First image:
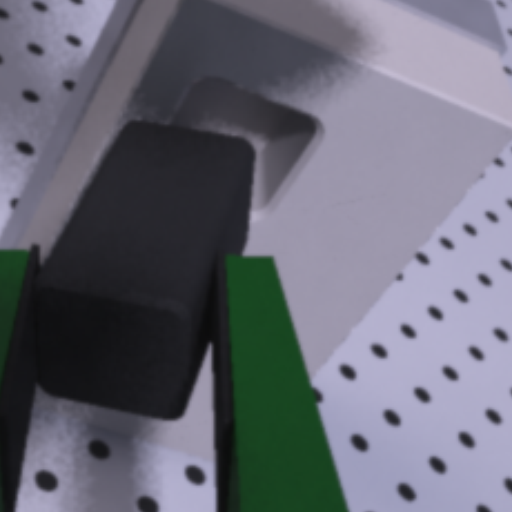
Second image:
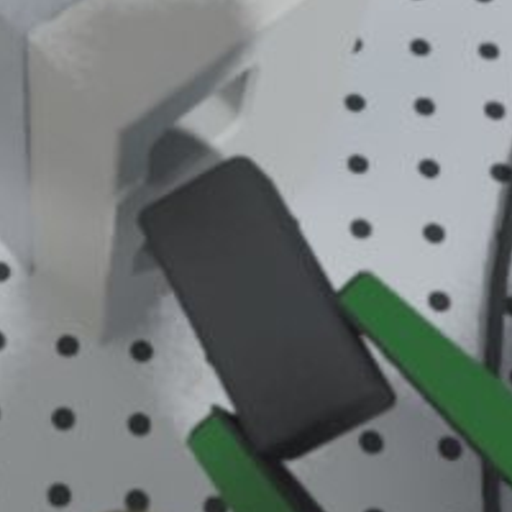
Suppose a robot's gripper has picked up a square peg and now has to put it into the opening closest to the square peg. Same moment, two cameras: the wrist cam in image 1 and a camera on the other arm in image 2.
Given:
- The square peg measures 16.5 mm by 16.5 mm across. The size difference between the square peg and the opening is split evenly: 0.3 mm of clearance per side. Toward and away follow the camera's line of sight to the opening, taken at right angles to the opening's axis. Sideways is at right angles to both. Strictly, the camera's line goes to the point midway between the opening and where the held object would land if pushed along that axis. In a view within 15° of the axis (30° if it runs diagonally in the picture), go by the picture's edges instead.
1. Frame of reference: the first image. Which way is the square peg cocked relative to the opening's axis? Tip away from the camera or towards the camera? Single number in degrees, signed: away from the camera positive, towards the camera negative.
6
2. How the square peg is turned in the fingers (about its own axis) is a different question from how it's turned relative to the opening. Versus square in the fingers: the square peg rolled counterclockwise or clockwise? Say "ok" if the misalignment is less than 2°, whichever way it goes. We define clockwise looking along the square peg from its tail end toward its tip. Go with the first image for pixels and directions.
ok
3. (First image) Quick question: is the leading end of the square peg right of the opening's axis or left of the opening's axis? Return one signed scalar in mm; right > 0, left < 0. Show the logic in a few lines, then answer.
Tip at [187, 183], opening at [231, 152]
Gap along the axis ≈ 6.3 mm
Pushed straight in, it lands at [187, 151]
Its miss has a component of 44.1 px left
Scale that way ≈ 7.94 px/mm
Offset = 44.1 / 7.94 = 5.6 mm
So: -5.6
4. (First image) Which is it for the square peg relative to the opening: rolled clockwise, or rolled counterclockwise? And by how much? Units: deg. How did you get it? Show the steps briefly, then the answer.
Across its tip, its midline runs from [128, 173] to [247, 193]
Matched to the opening, that would run from [133, 153] to [240, 213]
So it's rolled about 24° counterclockwise
So: 24° counterclockwise
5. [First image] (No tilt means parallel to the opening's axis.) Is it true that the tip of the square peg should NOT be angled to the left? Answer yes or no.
no
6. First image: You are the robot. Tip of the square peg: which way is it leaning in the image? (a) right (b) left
a
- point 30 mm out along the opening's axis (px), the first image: [237, 322]
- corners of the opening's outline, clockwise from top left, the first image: [200, 76], [324, 126], [259, 221], [141, 177]
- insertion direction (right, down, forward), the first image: [0.02, -0.70, 0.71]
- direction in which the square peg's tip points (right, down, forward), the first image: [0.26, -0.60, 0.76]
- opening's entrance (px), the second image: [201, 132]
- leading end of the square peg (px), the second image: [203, 196]
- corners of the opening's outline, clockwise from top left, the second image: [155, 139], [256, 64], [242, 125], [148, 197]
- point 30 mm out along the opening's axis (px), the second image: [366, 302]
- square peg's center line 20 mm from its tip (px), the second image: [278, 332]
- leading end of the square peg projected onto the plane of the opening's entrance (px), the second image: [171, 161]
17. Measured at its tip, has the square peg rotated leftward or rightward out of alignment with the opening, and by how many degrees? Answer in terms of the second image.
Rightward, 14°
